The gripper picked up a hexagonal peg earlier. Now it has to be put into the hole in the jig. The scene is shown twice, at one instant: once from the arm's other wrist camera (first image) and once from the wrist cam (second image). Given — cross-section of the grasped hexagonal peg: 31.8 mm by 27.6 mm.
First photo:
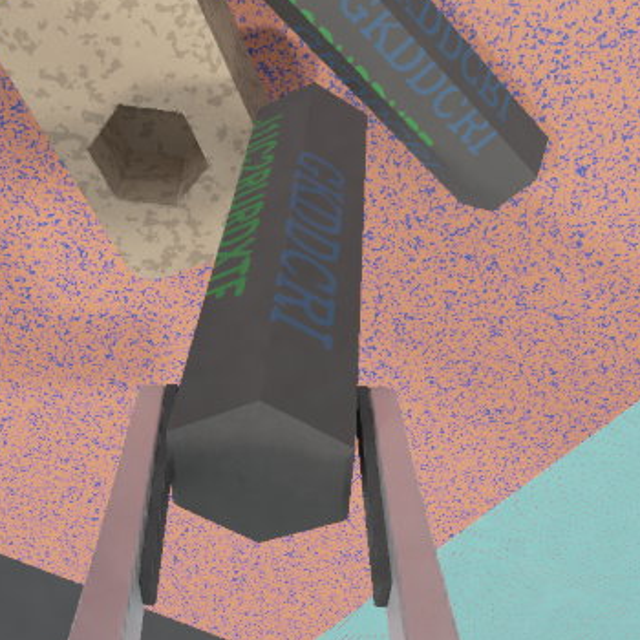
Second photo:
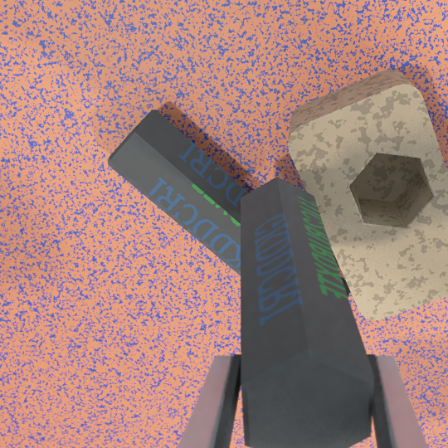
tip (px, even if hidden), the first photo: [311, 138]
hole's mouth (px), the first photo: [148, 158]
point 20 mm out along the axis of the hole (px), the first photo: [138, 195]
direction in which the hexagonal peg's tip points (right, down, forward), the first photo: [0.11, -0.61, 0.79]
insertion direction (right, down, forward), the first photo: [0.01, -0.61, 0.79]
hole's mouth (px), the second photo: [391, 191]
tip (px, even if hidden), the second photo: [277, 215]
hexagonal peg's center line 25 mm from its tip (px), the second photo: [281, 241]
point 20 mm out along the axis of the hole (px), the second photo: [398, 210]
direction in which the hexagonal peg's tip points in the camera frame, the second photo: [-0.10, -0.42, 0.90]
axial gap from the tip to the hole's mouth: 3.7 mm
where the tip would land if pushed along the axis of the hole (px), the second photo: [278, 212]
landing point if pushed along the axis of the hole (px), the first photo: [311, 132]
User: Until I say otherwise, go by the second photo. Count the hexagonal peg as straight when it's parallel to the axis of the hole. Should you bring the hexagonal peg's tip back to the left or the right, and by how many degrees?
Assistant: The right, 6°
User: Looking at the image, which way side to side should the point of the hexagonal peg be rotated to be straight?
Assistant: Right
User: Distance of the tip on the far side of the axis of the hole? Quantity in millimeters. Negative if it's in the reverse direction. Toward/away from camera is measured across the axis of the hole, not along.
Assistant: +2.1
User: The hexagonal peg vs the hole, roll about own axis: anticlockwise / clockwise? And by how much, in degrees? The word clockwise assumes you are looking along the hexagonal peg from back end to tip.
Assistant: clockwise, 23 degrees
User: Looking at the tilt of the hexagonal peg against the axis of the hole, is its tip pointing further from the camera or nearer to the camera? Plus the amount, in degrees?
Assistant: nearer, 1 degree
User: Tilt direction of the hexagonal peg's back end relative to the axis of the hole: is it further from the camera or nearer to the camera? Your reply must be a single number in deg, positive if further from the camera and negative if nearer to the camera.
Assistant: +1
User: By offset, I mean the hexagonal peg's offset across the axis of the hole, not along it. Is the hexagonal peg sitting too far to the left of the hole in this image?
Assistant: Yes
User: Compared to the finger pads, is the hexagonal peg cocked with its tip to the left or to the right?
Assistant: left
